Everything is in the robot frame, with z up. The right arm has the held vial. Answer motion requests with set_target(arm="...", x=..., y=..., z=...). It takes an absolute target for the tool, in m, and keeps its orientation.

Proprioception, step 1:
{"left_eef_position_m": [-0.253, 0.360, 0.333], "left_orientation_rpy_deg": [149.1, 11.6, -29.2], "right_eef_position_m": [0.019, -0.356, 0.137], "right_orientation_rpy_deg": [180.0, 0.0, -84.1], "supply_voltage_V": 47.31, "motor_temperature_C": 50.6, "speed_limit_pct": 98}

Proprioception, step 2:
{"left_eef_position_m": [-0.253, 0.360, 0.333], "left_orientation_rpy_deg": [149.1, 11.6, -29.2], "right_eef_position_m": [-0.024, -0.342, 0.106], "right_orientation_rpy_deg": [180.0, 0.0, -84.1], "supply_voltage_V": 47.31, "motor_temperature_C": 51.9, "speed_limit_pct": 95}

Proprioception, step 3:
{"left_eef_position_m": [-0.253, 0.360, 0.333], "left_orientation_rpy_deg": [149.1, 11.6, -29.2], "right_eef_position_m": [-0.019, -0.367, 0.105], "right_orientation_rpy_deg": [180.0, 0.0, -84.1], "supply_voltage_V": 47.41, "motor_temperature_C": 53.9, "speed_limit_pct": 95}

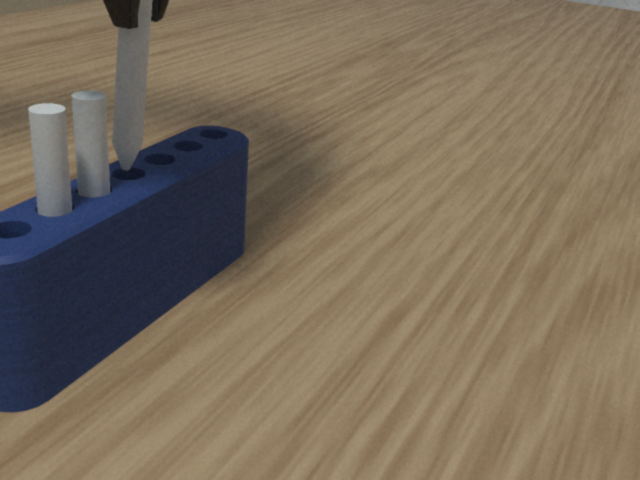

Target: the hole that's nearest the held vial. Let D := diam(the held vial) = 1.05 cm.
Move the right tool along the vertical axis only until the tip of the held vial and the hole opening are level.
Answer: set_target(arm="right", x=-0.019, y=-0.367, z=0.104)
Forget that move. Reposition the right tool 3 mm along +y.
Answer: set_target(arm="right", x=-0.019, y=-0.364, z=0.105)
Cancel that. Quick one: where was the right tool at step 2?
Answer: [-0.024, -0.342, 0.106]
